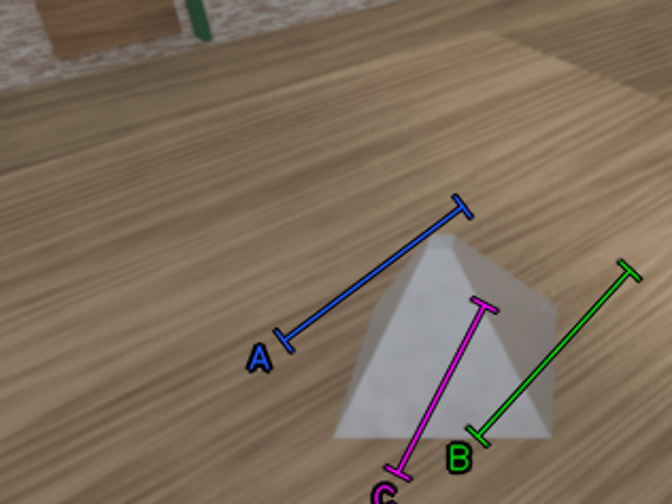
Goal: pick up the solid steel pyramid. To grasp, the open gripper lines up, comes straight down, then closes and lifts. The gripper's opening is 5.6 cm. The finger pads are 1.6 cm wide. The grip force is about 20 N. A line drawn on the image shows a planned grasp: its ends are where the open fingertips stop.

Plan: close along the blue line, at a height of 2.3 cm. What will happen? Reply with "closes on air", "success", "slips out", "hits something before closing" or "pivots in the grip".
slips out
